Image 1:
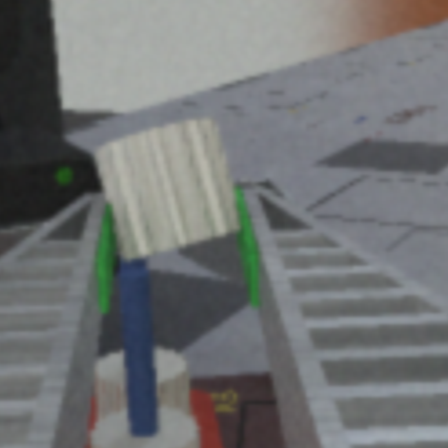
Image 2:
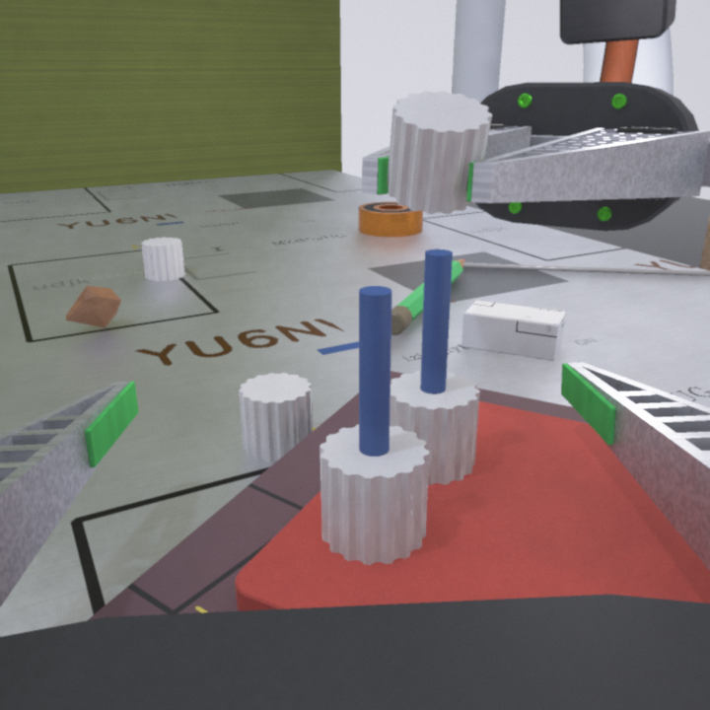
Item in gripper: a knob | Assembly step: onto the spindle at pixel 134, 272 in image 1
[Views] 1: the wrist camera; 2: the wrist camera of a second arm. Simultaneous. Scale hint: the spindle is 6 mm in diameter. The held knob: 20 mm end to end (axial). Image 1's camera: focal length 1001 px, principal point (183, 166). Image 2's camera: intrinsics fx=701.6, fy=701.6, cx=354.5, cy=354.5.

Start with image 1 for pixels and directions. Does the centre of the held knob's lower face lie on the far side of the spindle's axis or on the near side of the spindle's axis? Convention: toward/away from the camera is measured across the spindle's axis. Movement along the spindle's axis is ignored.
near side

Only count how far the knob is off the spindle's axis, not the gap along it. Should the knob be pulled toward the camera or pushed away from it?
pushed
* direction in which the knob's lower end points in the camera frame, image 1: [0.26, 0.96, -0.07]
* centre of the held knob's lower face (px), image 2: (432, 190)
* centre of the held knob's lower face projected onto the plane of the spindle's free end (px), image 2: (430, 232)
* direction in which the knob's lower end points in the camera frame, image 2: [-0.04, 0.74, 0.68]
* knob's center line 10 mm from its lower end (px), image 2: (437, 151)

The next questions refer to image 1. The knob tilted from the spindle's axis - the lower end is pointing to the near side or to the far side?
near side

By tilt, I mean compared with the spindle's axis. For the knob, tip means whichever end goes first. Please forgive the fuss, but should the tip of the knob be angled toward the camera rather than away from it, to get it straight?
No
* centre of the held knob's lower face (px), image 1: (184, 245)
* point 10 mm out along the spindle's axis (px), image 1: (130, 222)
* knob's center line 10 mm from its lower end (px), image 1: (169, 188)
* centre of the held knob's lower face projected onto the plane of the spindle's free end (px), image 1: (187, 301)
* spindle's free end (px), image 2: (438, 252)

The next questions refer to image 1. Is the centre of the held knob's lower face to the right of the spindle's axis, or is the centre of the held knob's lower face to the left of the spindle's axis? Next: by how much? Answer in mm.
9 mm right

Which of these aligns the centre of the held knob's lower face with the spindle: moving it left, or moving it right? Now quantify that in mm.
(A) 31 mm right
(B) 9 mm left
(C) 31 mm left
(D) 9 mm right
B

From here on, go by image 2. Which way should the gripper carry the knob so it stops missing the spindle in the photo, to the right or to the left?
It should carry it to the right.

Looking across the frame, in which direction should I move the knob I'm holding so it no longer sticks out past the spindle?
To the right.
